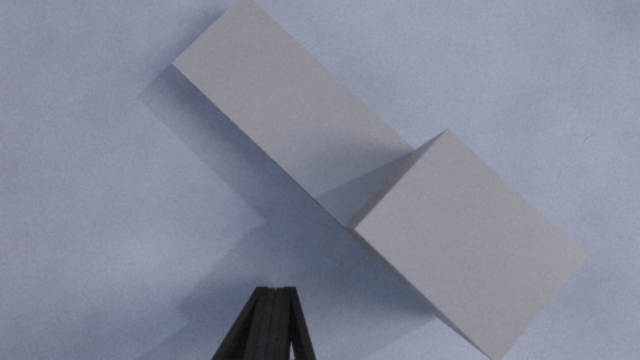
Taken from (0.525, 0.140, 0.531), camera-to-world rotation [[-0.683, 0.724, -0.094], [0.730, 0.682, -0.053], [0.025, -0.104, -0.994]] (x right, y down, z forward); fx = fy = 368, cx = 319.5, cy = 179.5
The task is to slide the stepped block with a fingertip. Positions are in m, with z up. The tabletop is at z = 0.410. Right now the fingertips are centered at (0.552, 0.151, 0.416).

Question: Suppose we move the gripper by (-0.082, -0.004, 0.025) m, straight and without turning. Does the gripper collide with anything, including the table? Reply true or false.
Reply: true

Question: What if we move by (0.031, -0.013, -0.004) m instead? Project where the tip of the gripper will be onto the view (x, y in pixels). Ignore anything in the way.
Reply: (177, 353)

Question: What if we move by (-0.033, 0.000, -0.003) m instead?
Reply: (349, 229)
